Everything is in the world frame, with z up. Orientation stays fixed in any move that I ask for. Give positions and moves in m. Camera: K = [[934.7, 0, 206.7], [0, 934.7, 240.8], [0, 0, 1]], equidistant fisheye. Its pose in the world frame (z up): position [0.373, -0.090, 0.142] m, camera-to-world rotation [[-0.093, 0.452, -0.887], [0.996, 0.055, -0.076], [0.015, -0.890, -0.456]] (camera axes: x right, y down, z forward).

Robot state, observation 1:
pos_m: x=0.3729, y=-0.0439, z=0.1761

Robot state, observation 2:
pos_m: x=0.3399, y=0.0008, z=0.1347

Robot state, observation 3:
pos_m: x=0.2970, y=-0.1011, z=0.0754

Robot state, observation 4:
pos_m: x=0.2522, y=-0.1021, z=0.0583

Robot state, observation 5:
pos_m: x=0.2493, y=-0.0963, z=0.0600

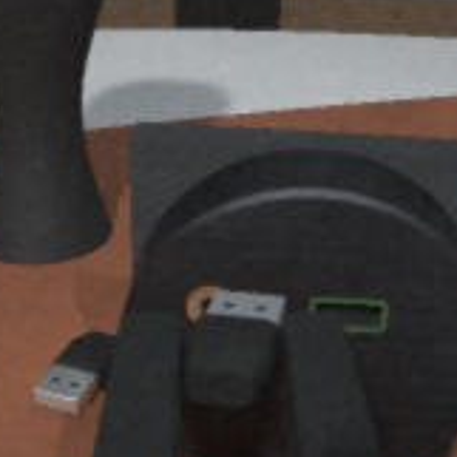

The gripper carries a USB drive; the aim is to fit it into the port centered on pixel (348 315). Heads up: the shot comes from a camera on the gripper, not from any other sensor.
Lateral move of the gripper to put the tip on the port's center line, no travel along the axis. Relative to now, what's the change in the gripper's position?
x=0.0000, y=0.0180, z=-0.0065
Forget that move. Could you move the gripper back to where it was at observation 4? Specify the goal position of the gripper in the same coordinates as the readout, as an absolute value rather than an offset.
x=0.2522, y=-0.1021, z=0.0583
